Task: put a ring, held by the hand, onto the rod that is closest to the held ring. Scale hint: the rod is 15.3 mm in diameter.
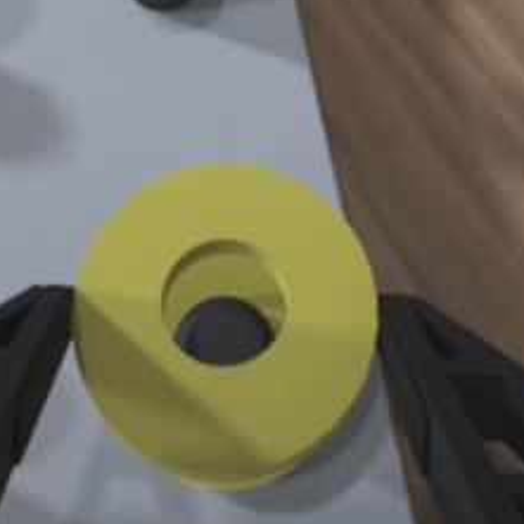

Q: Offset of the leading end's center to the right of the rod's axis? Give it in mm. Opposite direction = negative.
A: +0.4

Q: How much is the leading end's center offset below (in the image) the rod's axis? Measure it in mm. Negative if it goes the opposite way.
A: -5.0

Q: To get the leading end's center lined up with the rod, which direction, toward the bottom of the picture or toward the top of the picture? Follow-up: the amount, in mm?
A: down, 5.0 mm

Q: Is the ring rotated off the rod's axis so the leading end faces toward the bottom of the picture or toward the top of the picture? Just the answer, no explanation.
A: down
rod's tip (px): (223, 354)
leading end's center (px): (225, 313)
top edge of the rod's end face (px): (224, 310)
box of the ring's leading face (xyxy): [77, 179, 373, 483]
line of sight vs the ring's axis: 21°
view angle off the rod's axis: 2°

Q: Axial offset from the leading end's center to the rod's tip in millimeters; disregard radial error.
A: Hard to tell when looking along the axis: probably 7 to 22 mm. A look from the side would settle it.
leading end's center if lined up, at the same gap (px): (221, 356)
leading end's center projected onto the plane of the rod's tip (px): (227, 315)
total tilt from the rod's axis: 20°
